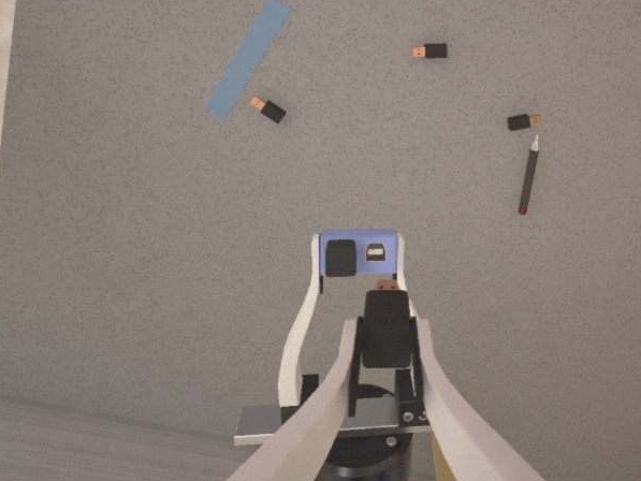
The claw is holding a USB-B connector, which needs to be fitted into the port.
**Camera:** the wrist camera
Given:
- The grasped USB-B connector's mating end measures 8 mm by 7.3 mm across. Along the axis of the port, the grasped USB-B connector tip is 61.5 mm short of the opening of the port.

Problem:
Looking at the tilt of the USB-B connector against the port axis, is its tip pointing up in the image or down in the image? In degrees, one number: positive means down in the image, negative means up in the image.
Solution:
-10
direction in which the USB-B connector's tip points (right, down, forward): [-0.04, -0.18, 0.98]

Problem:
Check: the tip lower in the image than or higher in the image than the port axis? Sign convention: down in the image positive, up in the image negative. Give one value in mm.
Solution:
1.1

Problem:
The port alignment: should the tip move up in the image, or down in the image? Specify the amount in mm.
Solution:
up, 1.1 mm
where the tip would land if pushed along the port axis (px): [375, 254]
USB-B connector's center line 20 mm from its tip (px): [386, 322]

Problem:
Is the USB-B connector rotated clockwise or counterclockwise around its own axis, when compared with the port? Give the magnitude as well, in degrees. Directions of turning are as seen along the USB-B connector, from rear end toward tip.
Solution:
0°
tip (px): [387, 290]
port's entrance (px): [375, 252]

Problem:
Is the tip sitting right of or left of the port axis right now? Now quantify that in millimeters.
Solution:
0.0 mm
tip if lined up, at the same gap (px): [387, 287]
